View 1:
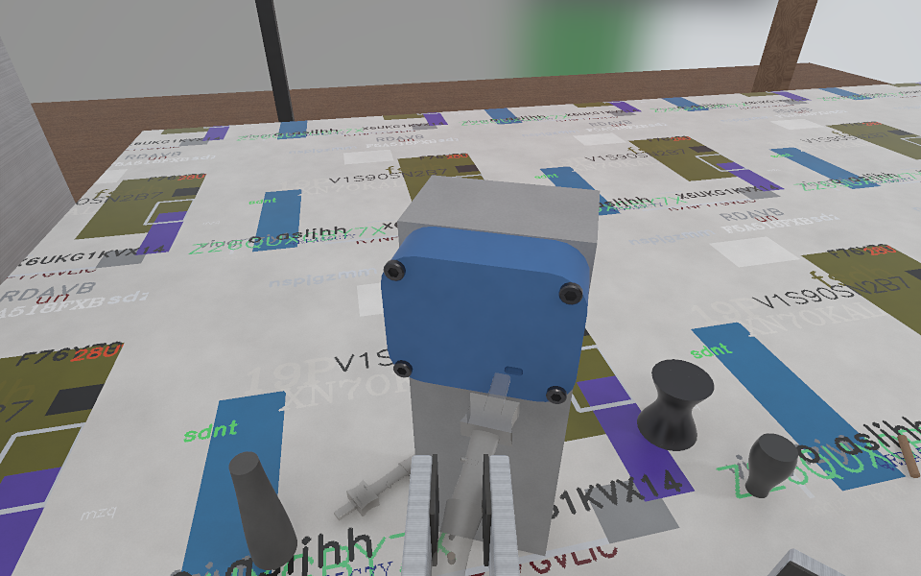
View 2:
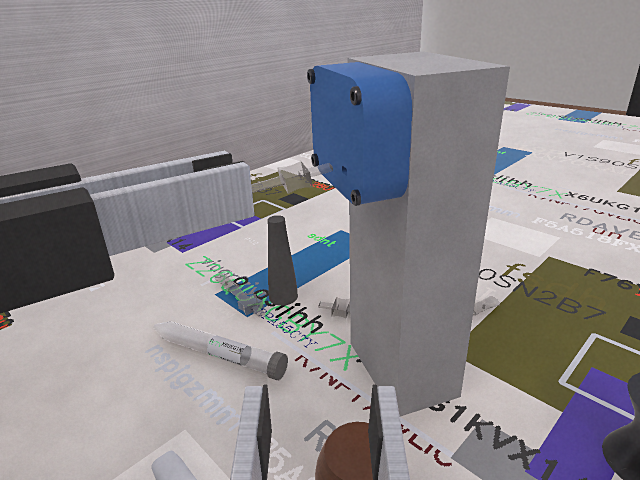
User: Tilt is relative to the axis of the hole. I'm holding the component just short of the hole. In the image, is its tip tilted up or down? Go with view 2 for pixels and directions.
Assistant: Up
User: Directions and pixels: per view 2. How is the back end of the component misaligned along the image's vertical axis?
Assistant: Tilted down
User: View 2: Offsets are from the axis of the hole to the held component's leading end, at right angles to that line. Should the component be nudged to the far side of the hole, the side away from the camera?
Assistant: No
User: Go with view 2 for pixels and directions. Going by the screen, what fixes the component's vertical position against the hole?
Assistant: Bring it lower
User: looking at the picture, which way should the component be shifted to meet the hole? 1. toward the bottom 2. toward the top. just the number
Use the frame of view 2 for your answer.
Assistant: 1
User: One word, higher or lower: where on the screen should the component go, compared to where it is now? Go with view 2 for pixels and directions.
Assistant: lower
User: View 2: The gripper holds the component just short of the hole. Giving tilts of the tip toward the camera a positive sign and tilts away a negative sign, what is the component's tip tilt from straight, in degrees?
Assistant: +5°
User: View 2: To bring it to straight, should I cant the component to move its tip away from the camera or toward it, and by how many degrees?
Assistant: Tip away from the camera, 5°
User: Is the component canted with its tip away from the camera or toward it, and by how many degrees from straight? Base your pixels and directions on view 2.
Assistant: Tip toward the camera, 5°
